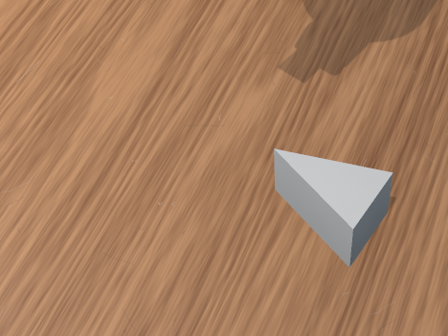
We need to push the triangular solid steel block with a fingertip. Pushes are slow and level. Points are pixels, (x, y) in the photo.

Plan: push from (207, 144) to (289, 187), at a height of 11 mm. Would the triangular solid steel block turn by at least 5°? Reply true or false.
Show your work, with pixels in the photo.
In the photo, it goes mostly right.
The center of mass is at (338, 203). Projected to the push's height, it's at (337, 211).
The push's line passes through the center of mass.
Pushing right, through the center of mass, slides it with almost no turn.
Answer: false
